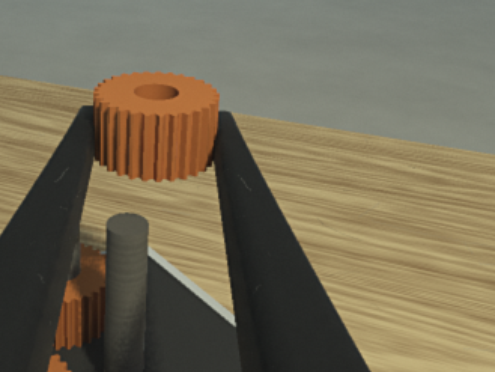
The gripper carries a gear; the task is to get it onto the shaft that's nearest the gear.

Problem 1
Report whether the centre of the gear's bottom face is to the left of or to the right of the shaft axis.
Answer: right

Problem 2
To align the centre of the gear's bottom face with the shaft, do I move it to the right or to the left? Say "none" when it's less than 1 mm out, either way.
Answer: left

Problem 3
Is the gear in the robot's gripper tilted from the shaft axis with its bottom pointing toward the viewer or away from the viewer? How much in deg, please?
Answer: 0°

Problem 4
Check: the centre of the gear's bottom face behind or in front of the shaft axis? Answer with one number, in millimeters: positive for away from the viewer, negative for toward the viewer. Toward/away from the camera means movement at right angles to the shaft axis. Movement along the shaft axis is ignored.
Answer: 7.9

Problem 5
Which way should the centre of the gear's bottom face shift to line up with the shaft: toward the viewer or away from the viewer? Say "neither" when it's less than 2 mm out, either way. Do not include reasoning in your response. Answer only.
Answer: toward

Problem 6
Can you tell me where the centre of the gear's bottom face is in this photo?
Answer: (153, 153)

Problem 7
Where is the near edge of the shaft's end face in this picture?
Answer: (126, 235)

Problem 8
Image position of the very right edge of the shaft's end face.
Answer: (148, 224)

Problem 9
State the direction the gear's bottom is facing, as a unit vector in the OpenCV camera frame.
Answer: [-0.03, 0.94, 0.34]

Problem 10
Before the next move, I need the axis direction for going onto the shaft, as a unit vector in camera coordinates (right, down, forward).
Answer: [-0.03, 0.94, 0.34]

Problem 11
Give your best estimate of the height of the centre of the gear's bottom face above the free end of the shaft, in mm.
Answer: 14.5 mm

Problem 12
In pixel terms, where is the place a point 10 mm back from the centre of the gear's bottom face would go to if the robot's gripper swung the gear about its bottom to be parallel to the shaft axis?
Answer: (155, 113)

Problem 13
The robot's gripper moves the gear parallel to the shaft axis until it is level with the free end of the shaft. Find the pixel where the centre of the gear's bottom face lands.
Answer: (151, 207)
